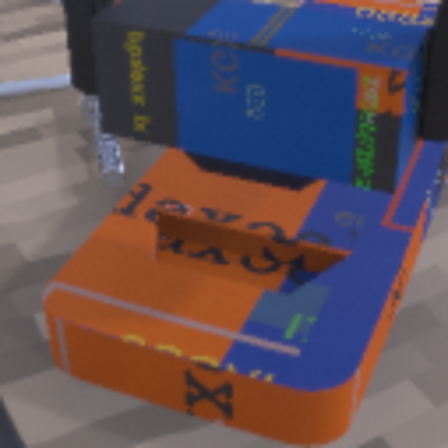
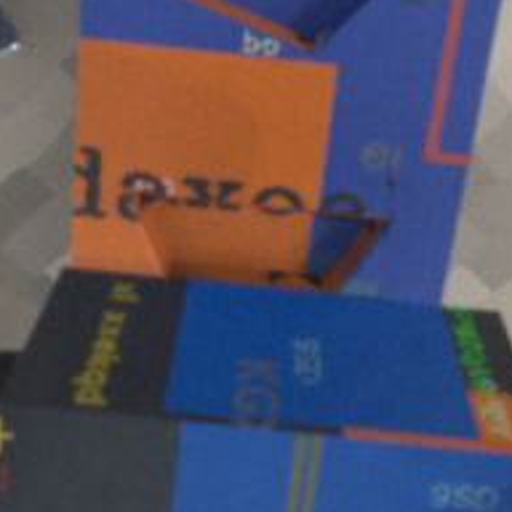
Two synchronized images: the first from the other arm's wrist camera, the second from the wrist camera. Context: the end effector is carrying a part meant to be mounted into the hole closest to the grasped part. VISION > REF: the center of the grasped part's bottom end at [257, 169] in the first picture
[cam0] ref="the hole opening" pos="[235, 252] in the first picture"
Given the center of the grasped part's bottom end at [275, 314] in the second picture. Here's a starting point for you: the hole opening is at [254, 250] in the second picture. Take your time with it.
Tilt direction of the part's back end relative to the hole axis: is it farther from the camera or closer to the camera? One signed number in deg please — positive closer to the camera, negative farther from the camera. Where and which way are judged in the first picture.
0
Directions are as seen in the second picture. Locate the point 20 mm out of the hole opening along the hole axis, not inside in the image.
[248, 328]
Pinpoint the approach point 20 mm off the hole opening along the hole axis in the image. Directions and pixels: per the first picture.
[234, 170]
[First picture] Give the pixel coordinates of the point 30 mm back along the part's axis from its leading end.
[258, 26]
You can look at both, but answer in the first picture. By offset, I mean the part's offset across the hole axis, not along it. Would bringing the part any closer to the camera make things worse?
No
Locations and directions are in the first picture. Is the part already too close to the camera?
No
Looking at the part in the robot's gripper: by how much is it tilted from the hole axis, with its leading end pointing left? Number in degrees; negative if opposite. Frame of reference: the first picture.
0
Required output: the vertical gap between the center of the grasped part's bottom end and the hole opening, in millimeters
20 mm
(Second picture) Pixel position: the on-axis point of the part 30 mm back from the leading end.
[271, 494]
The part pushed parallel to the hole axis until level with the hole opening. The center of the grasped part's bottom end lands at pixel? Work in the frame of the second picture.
[277, 239]
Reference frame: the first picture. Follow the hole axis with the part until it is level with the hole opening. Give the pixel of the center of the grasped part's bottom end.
[256, 249]
